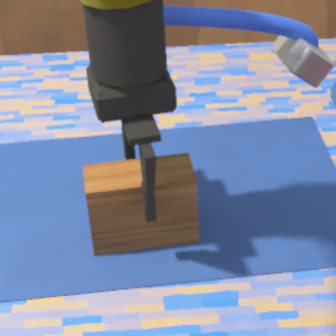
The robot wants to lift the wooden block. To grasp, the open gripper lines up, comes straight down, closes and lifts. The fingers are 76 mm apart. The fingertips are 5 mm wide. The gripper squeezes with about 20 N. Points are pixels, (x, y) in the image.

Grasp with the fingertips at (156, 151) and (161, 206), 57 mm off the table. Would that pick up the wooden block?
Yes.
